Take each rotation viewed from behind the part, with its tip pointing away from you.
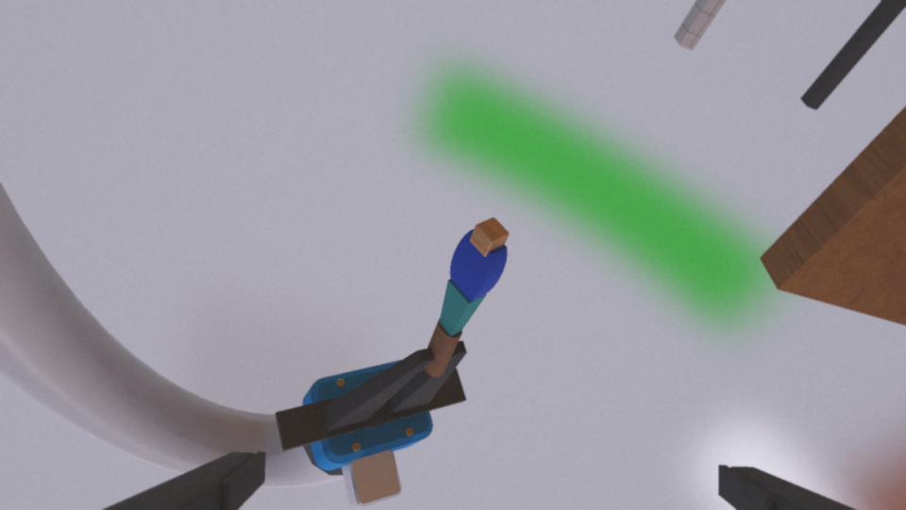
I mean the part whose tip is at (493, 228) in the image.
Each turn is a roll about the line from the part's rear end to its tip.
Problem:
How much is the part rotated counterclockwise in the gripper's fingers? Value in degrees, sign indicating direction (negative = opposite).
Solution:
-16
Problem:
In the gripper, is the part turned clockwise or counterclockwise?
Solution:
clockwise
